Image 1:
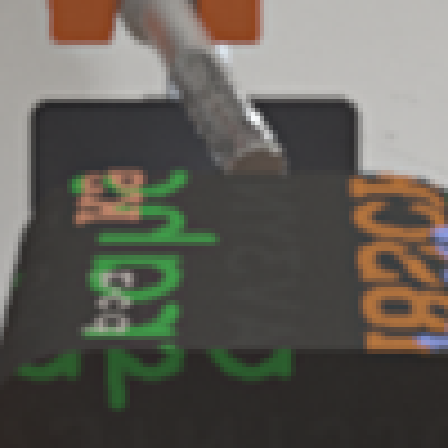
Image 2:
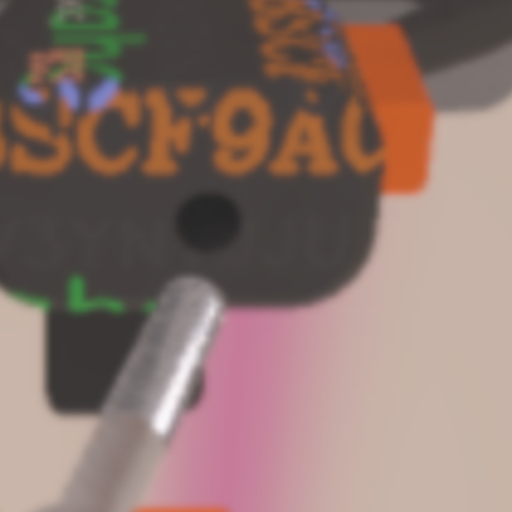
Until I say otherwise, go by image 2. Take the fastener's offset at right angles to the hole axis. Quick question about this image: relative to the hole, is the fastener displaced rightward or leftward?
It's displaced leftward.
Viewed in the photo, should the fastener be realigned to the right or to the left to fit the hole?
Right
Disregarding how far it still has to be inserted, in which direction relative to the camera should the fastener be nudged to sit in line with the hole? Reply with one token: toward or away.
away
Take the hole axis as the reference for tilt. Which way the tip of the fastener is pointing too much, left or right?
It points too much to the right.
